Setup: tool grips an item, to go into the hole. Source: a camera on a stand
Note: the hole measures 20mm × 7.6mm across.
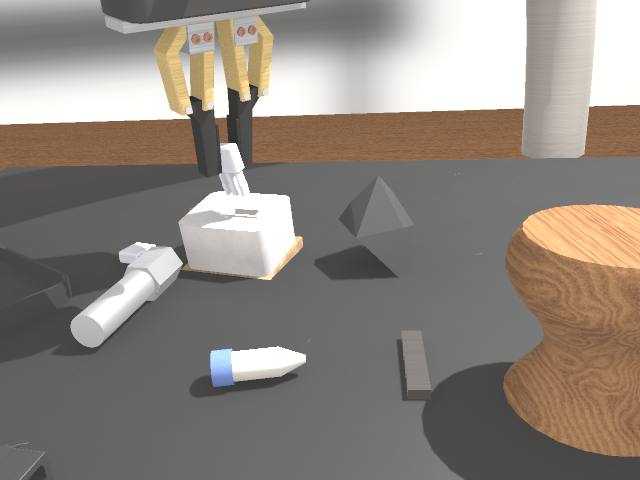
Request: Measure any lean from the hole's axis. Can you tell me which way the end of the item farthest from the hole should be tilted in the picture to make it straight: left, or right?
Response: Right
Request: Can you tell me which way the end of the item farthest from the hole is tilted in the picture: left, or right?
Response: Left
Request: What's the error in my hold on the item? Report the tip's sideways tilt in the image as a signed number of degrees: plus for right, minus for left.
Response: 8.6°
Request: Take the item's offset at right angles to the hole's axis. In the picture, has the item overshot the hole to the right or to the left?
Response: It has overshot to the left.
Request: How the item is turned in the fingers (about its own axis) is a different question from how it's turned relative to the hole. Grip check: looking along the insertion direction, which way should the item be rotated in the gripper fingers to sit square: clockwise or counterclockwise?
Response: Clockwise
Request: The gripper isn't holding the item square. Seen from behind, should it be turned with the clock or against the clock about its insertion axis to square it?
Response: It should be turned with the clock.
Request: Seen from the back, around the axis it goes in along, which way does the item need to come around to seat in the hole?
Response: Counterclockwise
